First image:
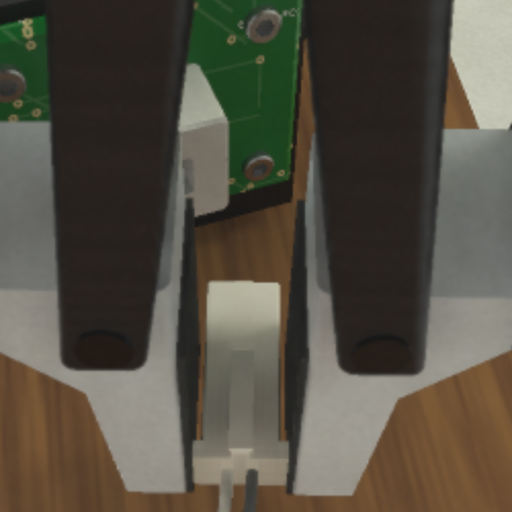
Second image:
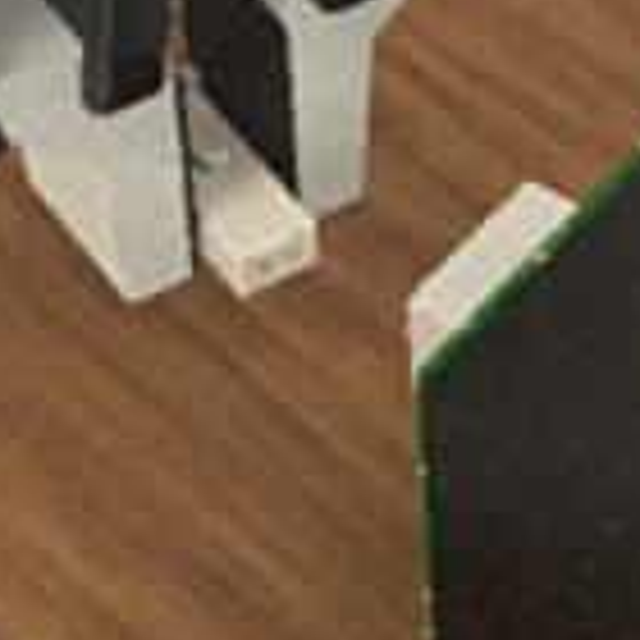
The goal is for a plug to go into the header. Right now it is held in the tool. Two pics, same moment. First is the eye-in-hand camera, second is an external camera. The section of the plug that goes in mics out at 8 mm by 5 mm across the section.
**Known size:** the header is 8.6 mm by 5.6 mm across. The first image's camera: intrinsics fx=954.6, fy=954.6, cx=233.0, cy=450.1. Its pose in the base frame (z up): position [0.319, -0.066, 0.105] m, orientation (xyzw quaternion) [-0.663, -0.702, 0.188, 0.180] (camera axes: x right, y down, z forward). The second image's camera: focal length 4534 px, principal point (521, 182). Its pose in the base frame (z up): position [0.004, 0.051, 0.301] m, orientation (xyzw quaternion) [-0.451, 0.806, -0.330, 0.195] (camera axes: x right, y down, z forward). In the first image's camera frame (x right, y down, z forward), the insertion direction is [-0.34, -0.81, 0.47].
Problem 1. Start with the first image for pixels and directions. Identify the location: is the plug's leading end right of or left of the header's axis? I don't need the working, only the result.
Right
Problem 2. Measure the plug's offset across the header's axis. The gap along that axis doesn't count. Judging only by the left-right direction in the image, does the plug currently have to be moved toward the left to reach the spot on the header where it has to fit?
Yes
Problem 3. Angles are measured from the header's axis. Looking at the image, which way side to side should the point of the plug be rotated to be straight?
Left
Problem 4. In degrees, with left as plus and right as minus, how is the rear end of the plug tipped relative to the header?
+20°
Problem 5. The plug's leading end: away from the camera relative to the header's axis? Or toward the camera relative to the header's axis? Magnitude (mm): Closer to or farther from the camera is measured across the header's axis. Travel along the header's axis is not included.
Away, 3.3 mm
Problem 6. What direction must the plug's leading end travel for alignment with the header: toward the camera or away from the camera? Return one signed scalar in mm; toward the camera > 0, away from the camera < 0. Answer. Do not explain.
3.3
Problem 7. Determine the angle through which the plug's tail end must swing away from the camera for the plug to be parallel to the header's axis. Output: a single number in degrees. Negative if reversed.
6
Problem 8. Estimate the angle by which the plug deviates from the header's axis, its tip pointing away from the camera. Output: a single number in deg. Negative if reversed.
6
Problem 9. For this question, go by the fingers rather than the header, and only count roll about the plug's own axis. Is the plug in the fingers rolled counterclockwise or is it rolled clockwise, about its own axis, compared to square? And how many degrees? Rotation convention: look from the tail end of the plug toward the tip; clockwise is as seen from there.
0°
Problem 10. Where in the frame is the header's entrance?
(159, 184)
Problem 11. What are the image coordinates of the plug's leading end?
(243, 294)
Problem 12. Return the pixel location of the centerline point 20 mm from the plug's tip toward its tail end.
(240, 446)
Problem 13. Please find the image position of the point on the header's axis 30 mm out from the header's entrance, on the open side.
(247, 380)
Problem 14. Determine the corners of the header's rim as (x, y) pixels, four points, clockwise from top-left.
(122, 175), (193, 157), (194, 192), (127, 209)
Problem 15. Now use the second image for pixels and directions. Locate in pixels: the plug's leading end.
(279, 261)
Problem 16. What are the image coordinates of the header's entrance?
(470, 297)
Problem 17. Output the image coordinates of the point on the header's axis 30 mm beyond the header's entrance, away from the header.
(193, 155)
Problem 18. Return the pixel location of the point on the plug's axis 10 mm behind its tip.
(220, 192)
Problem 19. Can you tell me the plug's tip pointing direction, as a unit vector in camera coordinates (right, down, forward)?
[0.55, 0.59, -0.59]
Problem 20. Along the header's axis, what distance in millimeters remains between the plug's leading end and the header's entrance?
17.4 mm
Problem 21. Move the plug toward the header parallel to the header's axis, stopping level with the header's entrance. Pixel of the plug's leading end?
(441, 345)
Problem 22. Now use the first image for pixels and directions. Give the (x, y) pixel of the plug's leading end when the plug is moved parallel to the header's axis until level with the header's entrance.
(194, 189)
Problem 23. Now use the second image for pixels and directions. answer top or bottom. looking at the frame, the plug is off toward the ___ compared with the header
bottom
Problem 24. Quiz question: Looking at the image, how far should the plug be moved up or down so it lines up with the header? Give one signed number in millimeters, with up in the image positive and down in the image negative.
+4.8 mm
